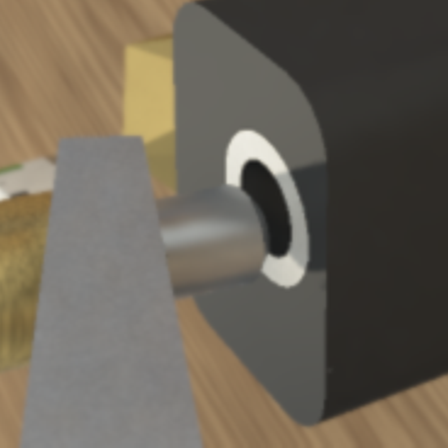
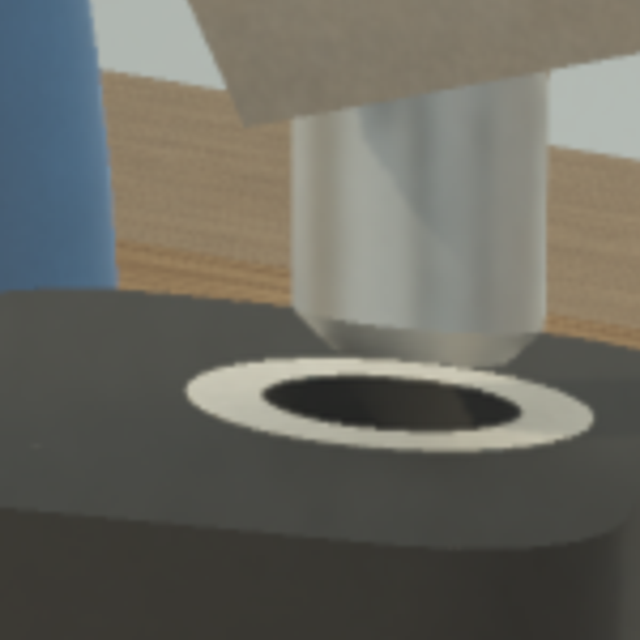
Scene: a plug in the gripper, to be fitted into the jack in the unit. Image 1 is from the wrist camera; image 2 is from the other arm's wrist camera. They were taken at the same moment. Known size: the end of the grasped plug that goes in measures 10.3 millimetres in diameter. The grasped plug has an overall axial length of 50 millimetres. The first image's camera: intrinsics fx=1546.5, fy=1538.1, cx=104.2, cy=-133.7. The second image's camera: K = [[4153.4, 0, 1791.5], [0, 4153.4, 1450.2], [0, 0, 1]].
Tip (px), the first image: (251, 231)
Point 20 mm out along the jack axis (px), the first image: (93, 261)
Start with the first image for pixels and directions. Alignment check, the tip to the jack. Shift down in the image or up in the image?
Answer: Up
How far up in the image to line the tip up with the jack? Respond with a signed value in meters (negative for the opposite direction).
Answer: 0.0018
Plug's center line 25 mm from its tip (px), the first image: (29, 278)
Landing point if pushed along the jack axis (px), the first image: (272, 224)
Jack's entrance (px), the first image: (265, 207)
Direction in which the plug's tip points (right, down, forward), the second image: [-0.12, 0.94, 0.32]
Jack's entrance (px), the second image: (392, 403)
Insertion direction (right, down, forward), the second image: [-0.13, 0.90, 0.42]
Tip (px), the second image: (419, 354)
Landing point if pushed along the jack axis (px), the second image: (419, 413)
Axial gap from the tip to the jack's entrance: 0.0025 m
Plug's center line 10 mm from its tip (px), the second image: (421, 111)
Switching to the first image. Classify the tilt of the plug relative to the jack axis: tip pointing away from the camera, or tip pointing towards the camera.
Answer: Away
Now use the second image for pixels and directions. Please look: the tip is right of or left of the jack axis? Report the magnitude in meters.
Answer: Right, 0.0011 m
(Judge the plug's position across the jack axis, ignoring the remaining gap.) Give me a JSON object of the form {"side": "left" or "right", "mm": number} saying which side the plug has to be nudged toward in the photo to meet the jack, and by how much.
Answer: {"side": "left", "mm": 1.1}
